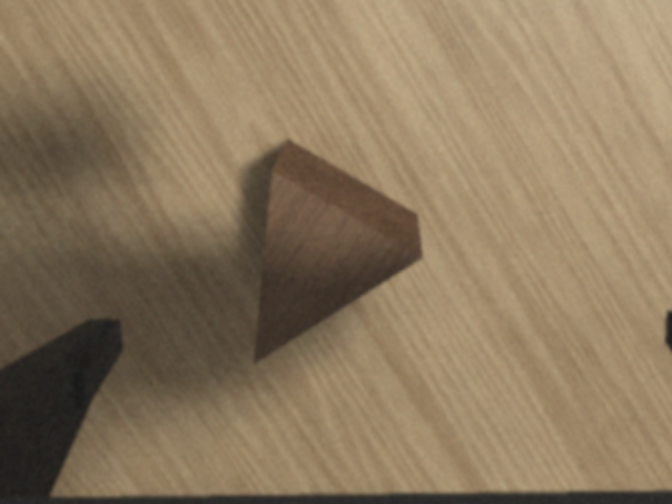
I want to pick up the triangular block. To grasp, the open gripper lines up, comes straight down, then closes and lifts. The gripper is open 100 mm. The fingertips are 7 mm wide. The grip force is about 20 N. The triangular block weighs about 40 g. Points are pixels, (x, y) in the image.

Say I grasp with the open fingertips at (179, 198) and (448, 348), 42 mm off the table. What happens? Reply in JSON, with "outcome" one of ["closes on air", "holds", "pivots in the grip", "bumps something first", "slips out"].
{"outcome": "closes on air"}
